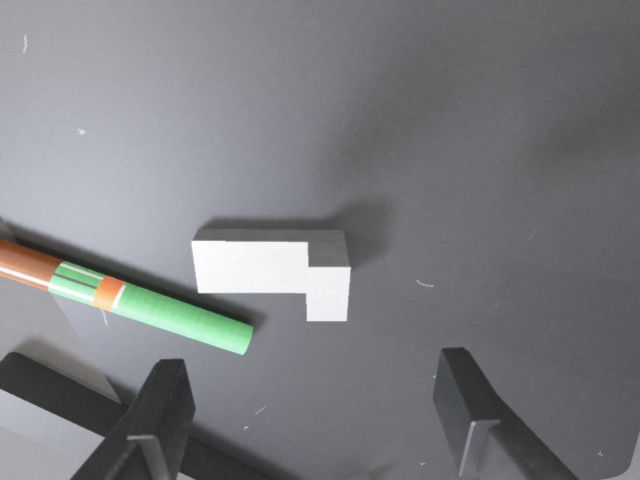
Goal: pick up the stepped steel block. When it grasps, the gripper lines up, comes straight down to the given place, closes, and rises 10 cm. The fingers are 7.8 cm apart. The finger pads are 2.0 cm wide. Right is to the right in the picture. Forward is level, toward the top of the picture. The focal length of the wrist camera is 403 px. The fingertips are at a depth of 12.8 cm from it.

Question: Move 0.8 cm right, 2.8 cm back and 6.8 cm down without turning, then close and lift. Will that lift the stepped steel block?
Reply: Yes.

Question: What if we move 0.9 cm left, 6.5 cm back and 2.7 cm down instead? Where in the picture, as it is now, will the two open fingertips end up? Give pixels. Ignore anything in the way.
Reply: (208, 439) and (380, 432)

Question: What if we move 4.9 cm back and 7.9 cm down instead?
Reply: (239, 334) and (382, 328)

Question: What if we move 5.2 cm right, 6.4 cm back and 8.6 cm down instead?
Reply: (333, 342) and (466, 337)
